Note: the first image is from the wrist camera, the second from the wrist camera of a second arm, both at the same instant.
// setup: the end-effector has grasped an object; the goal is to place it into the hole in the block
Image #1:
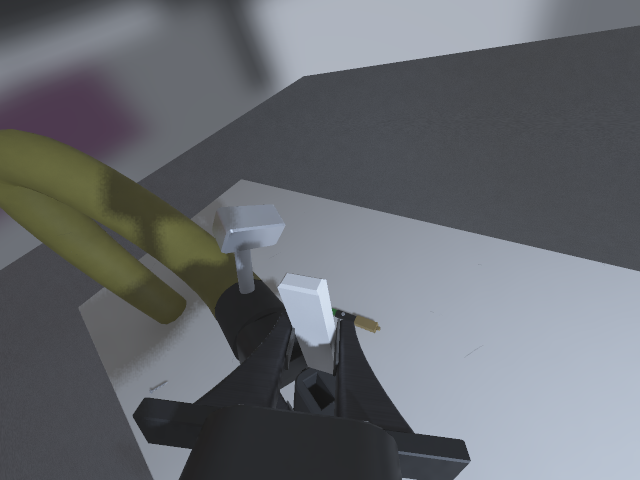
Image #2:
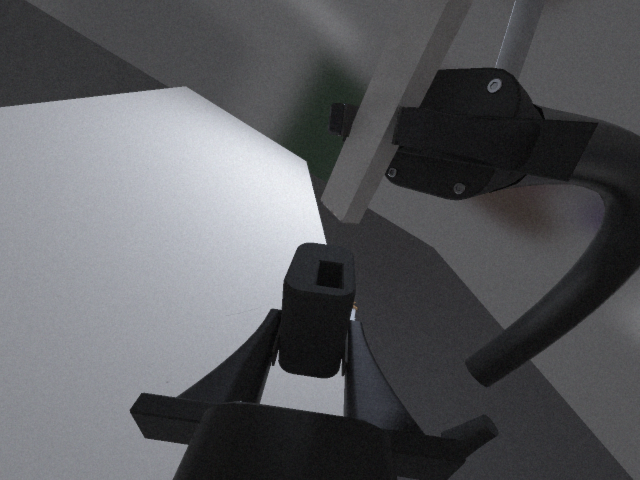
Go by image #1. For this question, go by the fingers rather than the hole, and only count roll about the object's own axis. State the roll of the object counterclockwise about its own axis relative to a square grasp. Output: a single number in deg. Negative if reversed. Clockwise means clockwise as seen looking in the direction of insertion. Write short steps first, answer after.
Across its leading end, its midline runs from [312, 361] to [337, 368]
Square in the fingers, that would run from [312, 364] to [338, 365]
So it's rolled about 14° clockwise
=> -14
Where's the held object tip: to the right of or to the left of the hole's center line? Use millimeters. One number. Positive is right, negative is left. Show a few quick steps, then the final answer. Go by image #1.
Leading end at [325, 365], hole at [319, 389]
Gap along the axis ≈ 25.6 mm
Pushed straight in, it lands at [320, 390]
Its miss has a component of 1.8 px right
Scale that way ≈ 1.66 px/mm
Offset = 1.8 / 1.66 = 1.1 mm
=> +1.1
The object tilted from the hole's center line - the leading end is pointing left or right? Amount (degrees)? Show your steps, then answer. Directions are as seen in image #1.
Leading end at [325, 365]
50 mm back along its center line: [309, 311]
If it were straight, that would be at [335, 297]
The difference has a component of 23.0 px left
At about 2.29 px/mm, that's 23.0 / 2.29 = 10.0 mm
Its back end leans asin(10.0 / 50) = 12° that way, so its leading end points right
=> right, 12 degrees
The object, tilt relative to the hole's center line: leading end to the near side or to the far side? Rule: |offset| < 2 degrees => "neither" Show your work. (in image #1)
Leading end at [325, 365]
50 mm back along its center line: [309, 311]
If it were straight, that would be at [335, 297]
The difference has a component of 15.0 px to the near side
At about 1.64 px/mm, that's 15.0 / 1.64 = 9.1 mm
Its back end leans asin(9.1 / 50) = 10° that way, so its leading end points to the far side
=> far side
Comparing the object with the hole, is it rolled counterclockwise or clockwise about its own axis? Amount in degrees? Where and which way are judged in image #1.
counterclockwise, 34 degrees
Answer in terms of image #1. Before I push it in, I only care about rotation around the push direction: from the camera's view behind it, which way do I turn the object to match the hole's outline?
Clockwise
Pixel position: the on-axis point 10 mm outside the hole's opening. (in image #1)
[320, 380]
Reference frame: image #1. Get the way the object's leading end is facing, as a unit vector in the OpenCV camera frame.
[0.12, 0.76, 0.64]
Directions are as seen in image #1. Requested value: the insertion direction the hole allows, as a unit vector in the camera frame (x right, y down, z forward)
[-0.10, 0.85, 0.52]
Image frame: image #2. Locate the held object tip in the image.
[337, 213]
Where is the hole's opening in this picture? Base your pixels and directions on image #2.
[330, 273]
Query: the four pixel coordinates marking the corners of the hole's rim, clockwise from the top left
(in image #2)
[320, 260], [342, 264], [342, 288], [315, 284]
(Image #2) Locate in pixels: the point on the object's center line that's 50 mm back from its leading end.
[406, 67]
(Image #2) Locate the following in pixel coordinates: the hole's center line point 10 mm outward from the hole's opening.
[333, 251]
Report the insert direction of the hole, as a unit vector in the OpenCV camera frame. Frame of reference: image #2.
[-0.13, 0.90, 0.42]
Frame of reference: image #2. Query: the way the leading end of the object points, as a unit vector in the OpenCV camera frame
[-0.39, 0.82, 0.41]
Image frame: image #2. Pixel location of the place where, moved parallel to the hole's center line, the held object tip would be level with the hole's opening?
[329, 271]
